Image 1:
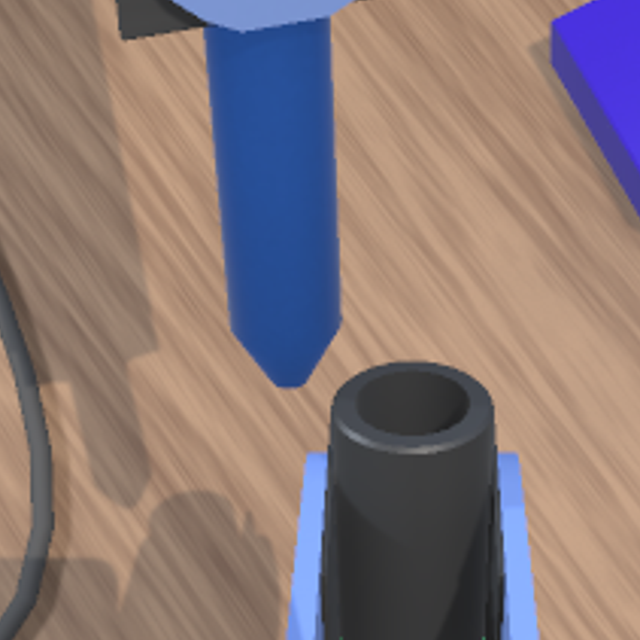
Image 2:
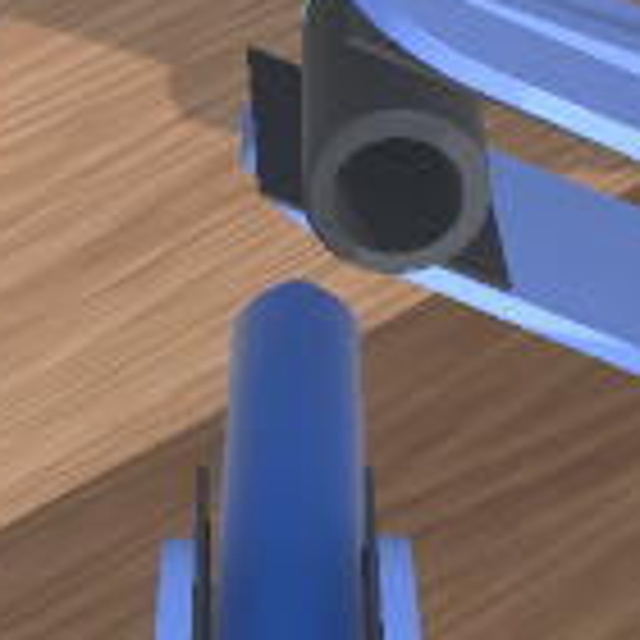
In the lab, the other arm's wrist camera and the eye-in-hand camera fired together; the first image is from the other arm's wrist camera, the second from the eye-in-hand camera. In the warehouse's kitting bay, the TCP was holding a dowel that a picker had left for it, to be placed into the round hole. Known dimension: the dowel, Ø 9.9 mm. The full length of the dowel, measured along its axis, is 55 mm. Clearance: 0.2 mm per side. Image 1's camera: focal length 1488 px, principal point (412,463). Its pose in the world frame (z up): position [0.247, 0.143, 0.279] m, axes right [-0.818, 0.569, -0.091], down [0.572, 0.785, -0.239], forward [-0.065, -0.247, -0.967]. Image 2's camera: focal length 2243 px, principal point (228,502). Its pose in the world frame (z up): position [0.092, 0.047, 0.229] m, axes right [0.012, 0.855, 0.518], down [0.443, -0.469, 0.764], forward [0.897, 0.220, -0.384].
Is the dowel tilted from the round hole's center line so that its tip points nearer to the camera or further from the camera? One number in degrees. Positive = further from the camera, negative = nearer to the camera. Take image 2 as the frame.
0

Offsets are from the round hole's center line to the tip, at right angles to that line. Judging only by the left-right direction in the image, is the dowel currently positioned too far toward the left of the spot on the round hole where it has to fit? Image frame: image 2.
Yes

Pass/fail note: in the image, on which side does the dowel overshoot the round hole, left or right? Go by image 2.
Left

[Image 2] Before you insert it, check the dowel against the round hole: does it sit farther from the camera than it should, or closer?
Farther

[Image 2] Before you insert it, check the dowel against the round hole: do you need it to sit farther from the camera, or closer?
Closer

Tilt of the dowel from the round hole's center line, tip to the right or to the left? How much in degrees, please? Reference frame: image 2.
right, 1°

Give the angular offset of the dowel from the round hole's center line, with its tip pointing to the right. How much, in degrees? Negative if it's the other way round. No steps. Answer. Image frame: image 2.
1
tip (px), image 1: (289,378)
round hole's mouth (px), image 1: (412,402)
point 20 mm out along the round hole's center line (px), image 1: (412,197)
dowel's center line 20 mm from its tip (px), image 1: (276,173)
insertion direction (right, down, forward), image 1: [0.00, 0.81, 0.59]
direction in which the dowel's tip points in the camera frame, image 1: [0.01, 0.81, 0.58]
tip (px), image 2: (297,296)
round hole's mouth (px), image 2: (397,196)
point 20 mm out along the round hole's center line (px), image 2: (407,346)
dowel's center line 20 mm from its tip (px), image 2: (293,450)
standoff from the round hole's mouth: 1 mm
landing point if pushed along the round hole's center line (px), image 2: (297,292)
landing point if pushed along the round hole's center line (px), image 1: (290,384)

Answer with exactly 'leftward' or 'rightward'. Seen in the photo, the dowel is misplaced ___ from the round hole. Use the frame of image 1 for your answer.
leftward

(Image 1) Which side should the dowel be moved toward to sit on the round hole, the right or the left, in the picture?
right
